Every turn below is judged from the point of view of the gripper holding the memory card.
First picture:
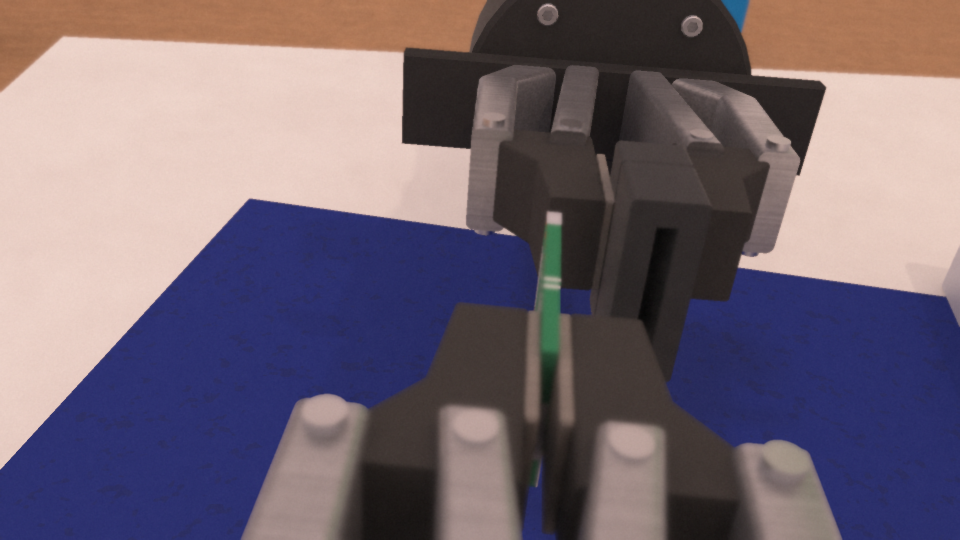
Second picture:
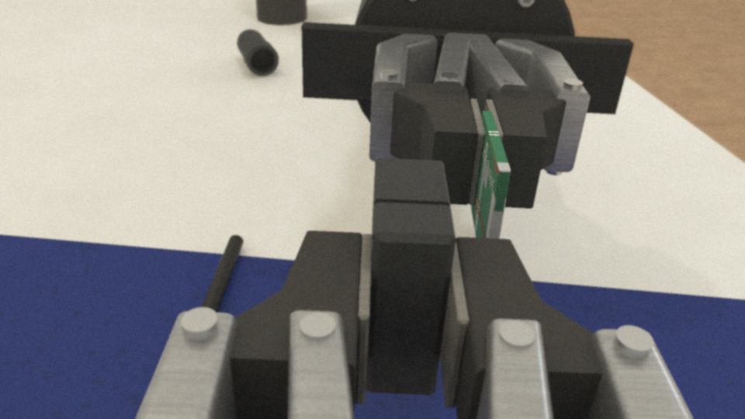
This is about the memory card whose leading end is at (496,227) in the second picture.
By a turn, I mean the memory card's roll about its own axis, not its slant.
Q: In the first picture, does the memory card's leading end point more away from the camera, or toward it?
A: away
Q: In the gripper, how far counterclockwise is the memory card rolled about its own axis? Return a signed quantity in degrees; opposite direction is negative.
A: 0
